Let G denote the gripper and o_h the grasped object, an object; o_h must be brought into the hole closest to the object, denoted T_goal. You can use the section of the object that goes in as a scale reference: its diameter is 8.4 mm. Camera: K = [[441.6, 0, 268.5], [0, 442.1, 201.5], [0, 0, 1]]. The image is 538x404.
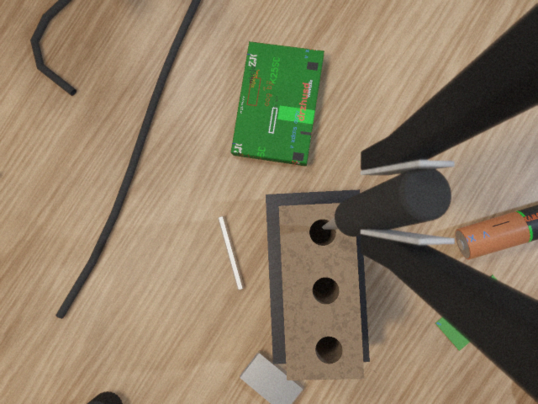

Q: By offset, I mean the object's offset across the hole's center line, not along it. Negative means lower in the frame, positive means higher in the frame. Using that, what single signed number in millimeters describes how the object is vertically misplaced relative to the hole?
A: +2.3 mm
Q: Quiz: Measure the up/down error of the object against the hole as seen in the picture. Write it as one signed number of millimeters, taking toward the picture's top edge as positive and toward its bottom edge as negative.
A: +2.3 mm
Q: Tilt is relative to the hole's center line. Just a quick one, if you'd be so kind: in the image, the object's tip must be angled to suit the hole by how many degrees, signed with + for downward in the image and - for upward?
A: -5.1°
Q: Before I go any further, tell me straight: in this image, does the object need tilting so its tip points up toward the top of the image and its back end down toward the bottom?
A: Yes
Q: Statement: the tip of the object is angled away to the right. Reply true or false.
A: false
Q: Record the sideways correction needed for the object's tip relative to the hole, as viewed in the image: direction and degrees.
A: Right, 13.5°
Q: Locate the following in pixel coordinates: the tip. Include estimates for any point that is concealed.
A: (324, 227)
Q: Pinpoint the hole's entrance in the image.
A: (322, 232)
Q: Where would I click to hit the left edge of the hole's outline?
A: (309, 232)
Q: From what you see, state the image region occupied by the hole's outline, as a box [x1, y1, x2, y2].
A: [309, 219, 336, 245]
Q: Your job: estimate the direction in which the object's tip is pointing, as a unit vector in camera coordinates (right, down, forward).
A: [-0.16, 0.15, 0.98]
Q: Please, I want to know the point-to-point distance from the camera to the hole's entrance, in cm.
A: 20.8 cm
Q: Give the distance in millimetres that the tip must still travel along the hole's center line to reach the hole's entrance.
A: Hard to tell from nearly end-on: about 0 to 21 mm. A side view would settle it.
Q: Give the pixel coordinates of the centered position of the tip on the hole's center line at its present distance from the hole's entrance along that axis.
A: (323, 232)
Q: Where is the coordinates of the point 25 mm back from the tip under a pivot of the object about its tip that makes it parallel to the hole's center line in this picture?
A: (327, 227)
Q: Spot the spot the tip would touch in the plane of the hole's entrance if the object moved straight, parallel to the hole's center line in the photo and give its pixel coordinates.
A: (323, 227)
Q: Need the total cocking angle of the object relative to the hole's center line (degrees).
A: 14.5 degrees
